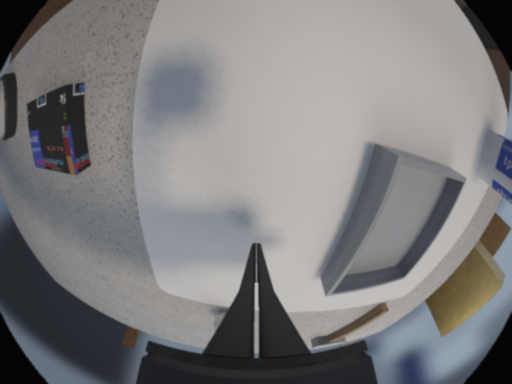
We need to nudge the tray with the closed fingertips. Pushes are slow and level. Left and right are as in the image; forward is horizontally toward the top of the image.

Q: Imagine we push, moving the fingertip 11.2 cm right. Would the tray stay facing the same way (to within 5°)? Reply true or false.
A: true

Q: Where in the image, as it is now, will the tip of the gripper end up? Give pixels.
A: (396, 232)
